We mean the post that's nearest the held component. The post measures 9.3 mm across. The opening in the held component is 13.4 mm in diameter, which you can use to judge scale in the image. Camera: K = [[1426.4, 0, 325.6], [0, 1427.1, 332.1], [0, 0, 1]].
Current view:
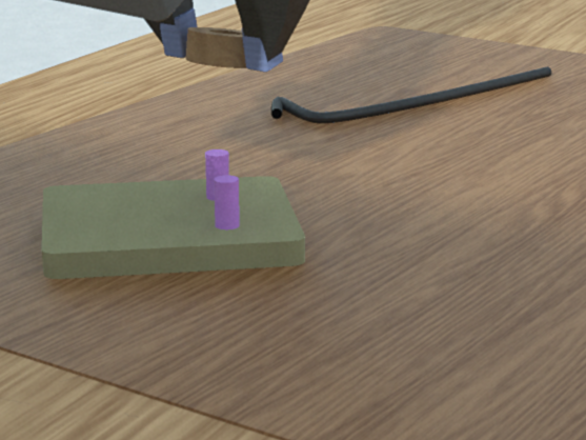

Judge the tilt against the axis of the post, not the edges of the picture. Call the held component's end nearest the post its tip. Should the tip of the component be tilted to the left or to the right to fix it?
The tip should be tilted to the right.

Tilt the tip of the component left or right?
Right

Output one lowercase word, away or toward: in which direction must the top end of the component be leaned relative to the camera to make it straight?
toward

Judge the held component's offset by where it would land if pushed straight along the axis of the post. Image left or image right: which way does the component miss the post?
Image right

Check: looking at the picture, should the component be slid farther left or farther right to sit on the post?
Farther left

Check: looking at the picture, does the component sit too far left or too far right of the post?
Too far right

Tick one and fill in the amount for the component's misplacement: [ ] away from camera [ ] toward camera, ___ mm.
Away from camera, 6.7 mm

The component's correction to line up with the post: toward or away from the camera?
Toward

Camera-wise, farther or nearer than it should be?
Farther
